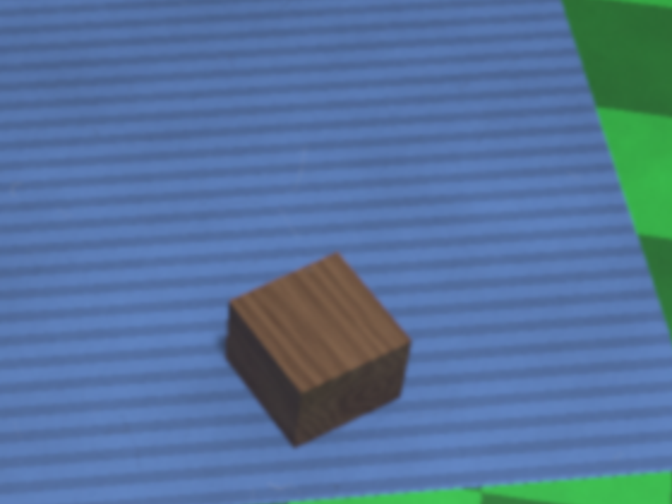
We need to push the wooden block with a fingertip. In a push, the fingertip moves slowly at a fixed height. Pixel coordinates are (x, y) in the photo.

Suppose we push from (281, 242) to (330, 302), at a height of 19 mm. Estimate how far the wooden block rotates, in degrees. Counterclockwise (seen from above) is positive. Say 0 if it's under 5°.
-16
